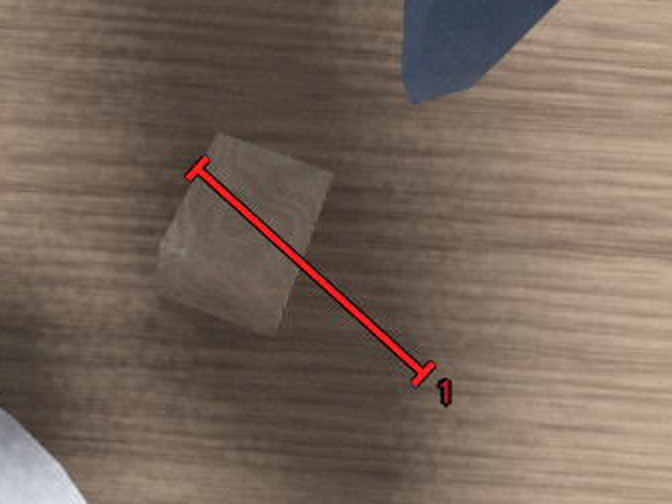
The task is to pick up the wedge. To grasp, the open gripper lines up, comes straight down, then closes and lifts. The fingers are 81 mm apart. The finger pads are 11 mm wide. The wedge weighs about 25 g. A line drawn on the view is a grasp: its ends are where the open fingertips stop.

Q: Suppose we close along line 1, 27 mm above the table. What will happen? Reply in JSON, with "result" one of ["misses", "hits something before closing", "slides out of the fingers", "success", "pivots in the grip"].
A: {"result": "slides out of the fingers"}
